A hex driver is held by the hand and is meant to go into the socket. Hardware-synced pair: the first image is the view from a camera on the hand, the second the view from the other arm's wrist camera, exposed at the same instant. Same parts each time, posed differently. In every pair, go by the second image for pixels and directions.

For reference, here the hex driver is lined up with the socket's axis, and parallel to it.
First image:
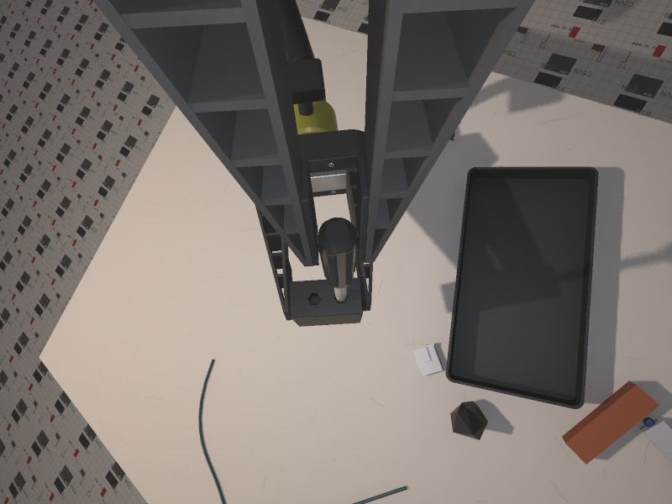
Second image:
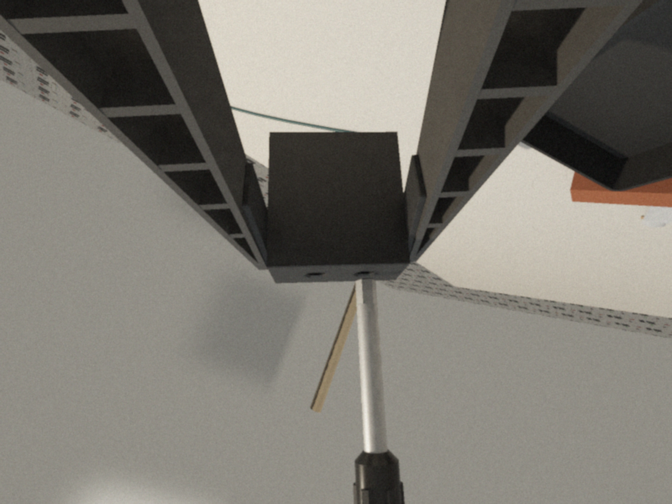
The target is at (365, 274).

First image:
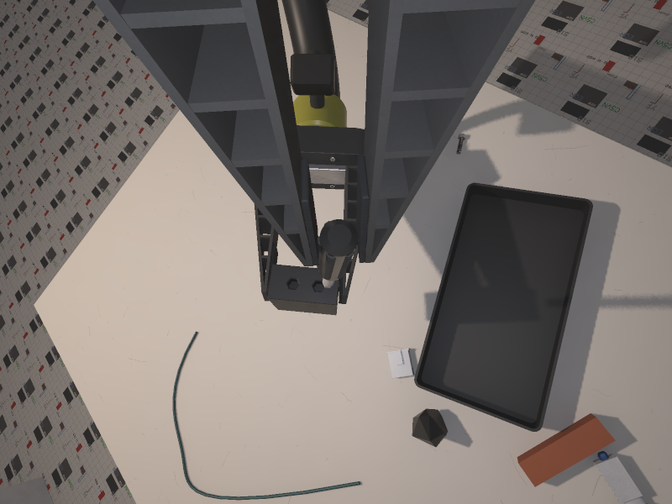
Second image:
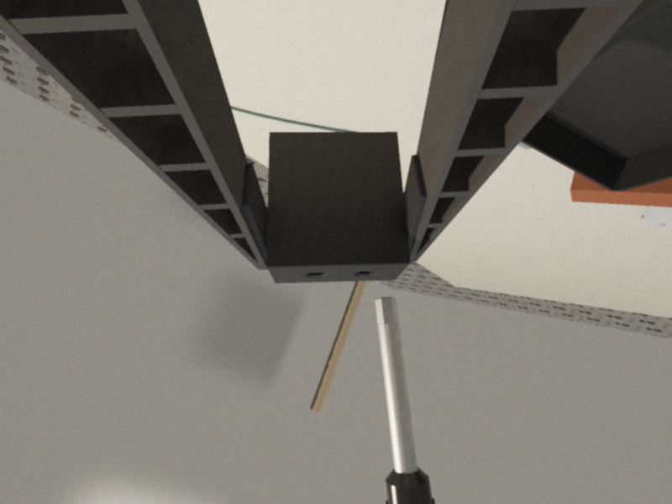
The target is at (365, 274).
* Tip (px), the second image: (385, 297)

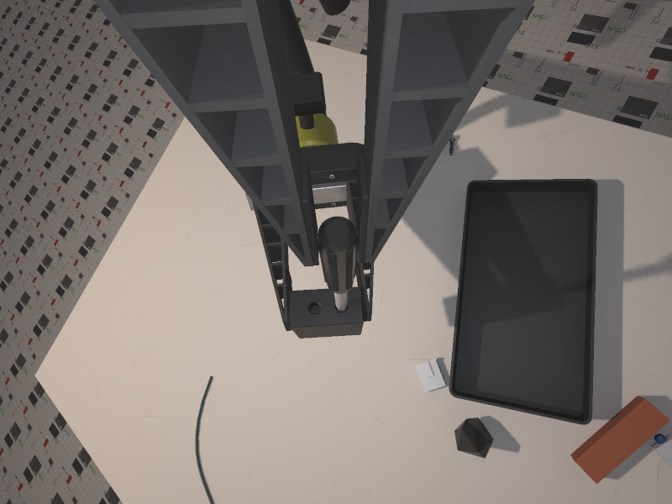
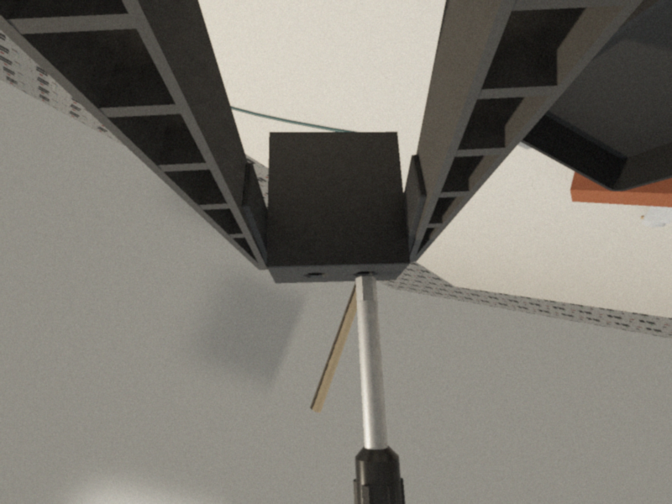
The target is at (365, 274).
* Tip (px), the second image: (365, 276)

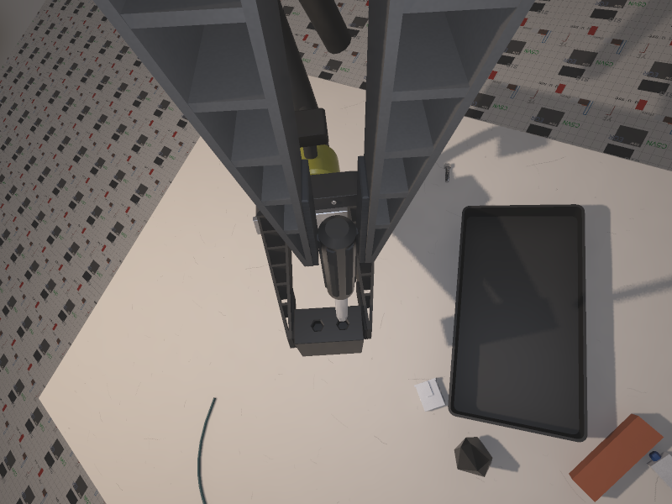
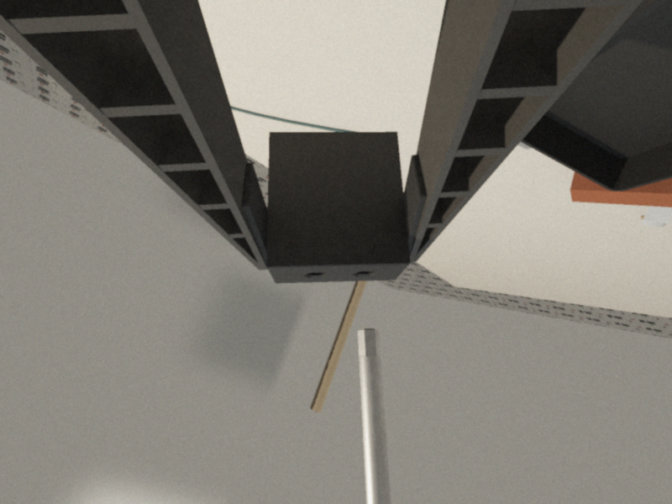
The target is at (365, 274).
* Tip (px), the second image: (368, 329)
